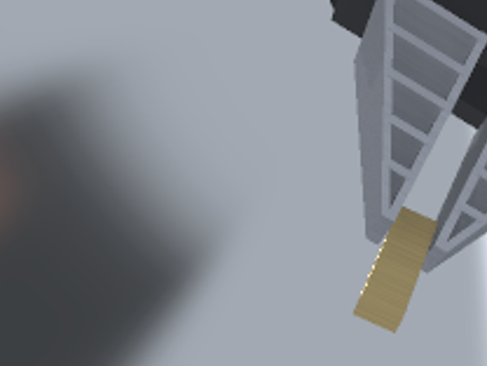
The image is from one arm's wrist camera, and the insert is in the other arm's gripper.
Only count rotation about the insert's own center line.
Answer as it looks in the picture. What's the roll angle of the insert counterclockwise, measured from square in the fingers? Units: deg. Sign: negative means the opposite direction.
6
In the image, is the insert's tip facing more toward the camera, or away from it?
toward
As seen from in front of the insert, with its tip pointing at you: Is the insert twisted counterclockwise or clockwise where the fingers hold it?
counterclockwise
